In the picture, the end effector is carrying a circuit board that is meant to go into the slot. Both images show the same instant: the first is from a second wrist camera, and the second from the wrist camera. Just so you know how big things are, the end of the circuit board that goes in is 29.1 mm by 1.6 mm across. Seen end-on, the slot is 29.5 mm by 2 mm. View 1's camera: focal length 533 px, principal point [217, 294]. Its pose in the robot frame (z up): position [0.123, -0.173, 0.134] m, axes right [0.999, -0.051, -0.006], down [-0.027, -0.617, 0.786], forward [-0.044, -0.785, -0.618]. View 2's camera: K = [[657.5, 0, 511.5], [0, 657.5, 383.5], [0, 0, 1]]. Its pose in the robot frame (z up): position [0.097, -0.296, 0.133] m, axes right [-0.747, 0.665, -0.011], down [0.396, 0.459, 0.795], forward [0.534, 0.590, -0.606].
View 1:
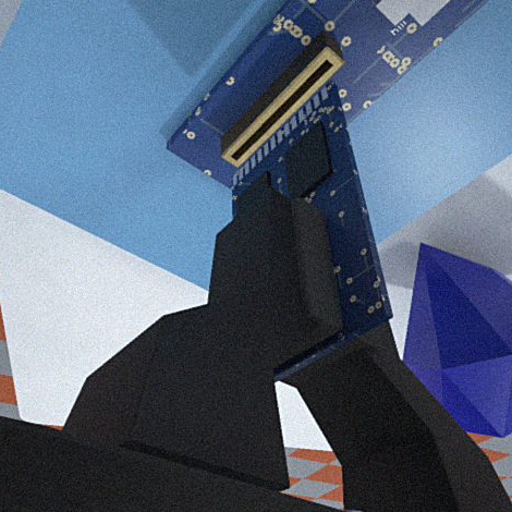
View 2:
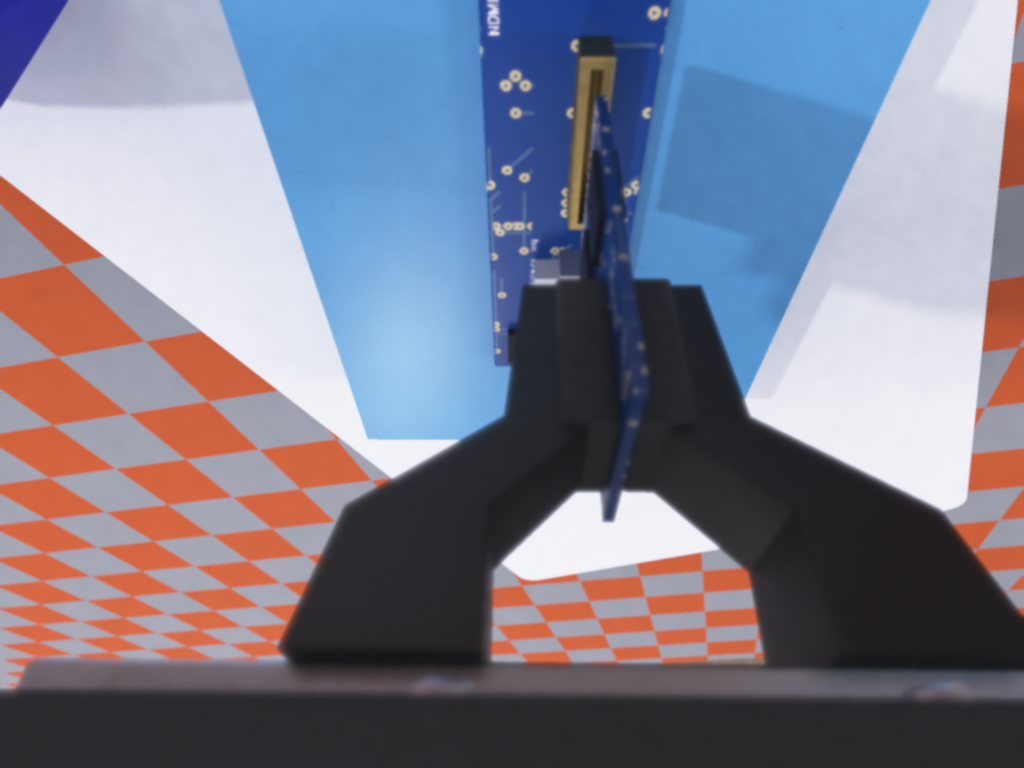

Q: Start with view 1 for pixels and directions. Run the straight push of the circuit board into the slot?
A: Yes. It's lined up and straight, so slide it straight in.
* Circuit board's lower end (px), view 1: [280, 133]
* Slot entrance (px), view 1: [278, 114]
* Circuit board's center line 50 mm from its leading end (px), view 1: [302, 339]
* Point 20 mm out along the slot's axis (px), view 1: [284, 175]
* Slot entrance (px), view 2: [589, 154]
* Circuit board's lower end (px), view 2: [592, 179]
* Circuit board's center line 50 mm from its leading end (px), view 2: [619, 437]
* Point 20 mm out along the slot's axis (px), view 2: [597, 231]
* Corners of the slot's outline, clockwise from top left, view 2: [591, 69], [603, 69], [587, 223], [577, 223]
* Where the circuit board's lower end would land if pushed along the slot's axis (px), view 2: [589, 154]
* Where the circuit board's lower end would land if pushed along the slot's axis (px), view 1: [277, 114]
